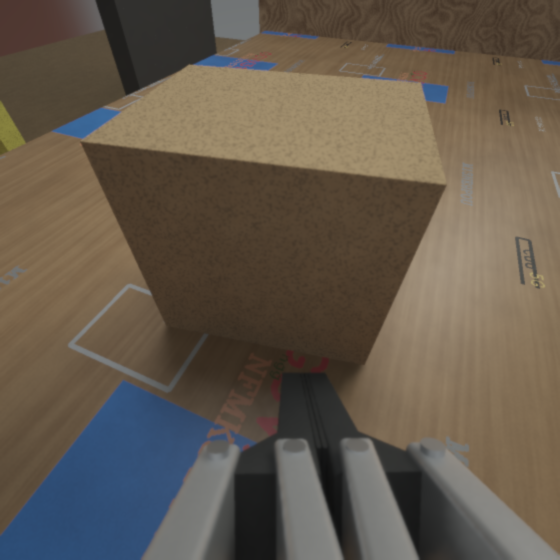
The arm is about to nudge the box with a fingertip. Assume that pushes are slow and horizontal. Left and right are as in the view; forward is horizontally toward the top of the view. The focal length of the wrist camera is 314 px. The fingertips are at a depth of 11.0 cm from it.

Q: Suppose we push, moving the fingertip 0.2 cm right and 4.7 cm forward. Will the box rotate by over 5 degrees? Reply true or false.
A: true

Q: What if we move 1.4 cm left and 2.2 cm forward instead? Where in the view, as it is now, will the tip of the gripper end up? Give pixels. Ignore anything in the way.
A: (265, 342)
